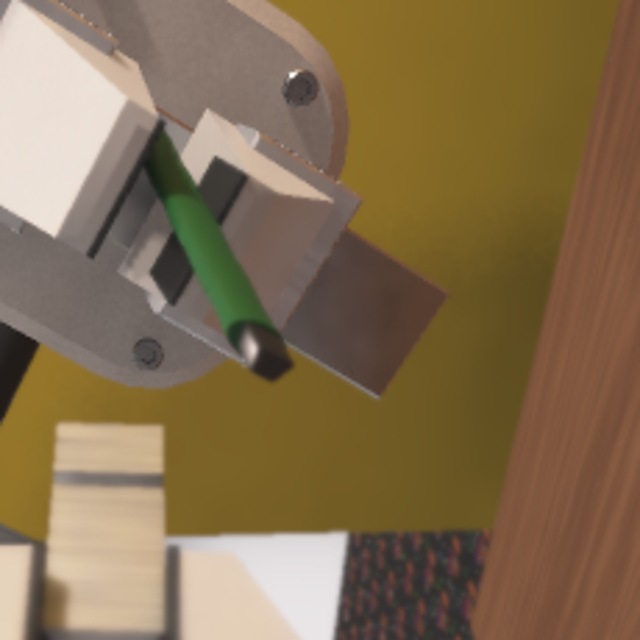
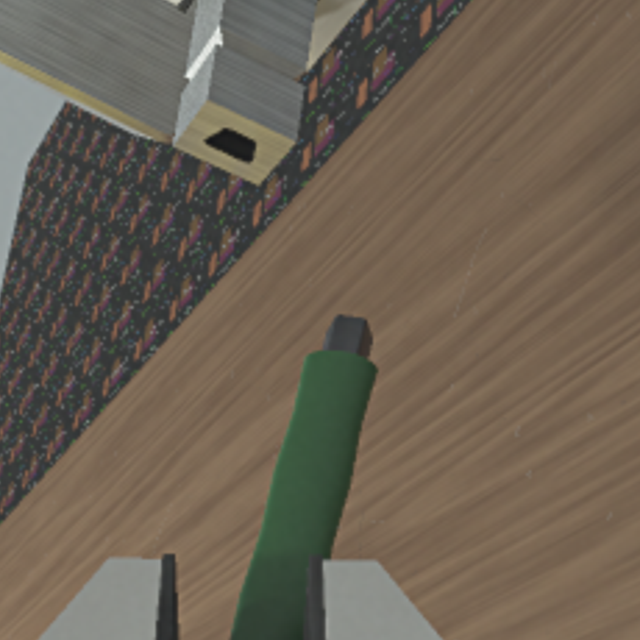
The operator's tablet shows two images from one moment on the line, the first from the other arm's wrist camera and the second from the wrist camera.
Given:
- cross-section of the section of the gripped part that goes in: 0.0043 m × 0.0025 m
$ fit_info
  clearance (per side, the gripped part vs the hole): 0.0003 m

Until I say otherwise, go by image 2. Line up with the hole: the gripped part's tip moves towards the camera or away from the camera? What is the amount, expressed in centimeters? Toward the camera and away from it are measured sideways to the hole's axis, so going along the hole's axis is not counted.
0.66 cm towards
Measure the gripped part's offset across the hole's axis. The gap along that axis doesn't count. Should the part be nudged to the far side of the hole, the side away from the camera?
No
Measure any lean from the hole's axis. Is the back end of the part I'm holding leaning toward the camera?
Yes.
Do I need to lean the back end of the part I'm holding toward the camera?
No.
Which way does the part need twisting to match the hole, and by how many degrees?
Clockwise, 31°
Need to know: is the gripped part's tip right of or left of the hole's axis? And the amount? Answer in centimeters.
1.24 cm right
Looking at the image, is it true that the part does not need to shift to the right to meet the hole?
Yes
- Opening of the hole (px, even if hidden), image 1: [109, 456]
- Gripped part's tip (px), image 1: [269, 366]
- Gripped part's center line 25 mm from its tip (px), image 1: [207, 248]
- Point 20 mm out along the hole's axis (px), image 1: [114, 315]
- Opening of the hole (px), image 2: [233, 144]
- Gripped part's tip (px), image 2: [350, 326]
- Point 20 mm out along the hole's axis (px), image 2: [201, 348]
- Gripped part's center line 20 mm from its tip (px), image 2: [305, 504]
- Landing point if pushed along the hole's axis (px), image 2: [365, 211]
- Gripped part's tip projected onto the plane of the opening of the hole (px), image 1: [277, 455]
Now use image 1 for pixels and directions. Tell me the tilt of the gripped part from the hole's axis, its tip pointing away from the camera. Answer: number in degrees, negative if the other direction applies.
-7
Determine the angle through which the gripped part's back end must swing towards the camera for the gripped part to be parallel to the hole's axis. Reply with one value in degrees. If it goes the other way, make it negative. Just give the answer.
7
